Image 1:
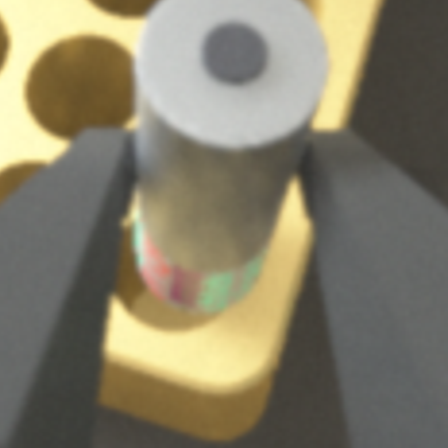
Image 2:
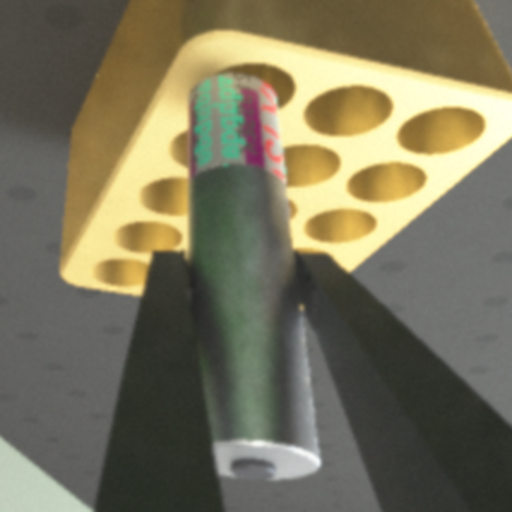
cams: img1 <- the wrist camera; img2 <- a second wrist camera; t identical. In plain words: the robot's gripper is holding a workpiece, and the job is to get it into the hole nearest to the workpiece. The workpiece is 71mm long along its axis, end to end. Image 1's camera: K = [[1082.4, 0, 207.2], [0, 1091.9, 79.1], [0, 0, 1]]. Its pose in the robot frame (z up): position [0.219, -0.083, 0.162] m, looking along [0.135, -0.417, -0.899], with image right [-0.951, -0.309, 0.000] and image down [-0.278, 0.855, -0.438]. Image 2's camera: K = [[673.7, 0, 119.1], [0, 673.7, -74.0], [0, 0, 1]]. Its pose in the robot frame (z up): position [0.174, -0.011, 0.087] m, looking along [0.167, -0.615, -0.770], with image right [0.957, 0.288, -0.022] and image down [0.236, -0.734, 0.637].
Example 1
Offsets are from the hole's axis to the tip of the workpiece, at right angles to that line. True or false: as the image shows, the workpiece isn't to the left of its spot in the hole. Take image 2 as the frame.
False

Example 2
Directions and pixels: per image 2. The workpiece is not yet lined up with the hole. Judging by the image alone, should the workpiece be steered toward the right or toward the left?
Toward the right

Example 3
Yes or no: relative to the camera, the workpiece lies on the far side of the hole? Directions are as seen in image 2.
Yes

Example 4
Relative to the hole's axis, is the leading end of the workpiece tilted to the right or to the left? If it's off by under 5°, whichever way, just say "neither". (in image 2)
neither
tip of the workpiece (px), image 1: [201, 251]
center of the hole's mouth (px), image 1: [175, 266]
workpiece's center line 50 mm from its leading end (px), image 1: [221, 130]
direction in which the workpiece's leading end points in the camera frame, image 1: [-0.06, 0.44, 0.90]
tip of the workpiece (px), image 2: [231, 100]
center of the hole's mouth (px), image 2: [250, 91]
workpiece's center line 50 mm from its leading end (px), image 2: [244, 327]
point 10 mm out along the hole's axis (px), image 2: [255, 127]
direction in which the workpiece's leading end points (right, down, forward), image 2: [0.08, -0.64, 0.77]
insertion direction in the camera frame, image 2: [0.02, -0.64, 0.77]
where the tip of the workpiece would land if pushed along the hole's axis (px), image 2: [230, 97]
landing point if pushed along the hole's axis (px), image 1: [201, 252]

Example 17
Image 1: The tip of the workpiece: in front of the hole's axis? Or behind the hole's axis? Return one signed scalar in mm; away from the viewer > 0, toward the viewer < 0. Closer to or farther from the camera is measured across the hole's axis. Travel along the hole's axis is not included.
2.2

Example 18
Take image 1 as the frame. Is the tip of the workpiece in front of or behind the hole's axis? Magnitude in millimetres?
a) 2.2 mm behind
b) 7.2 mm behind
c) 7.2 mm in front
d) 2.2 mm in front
a
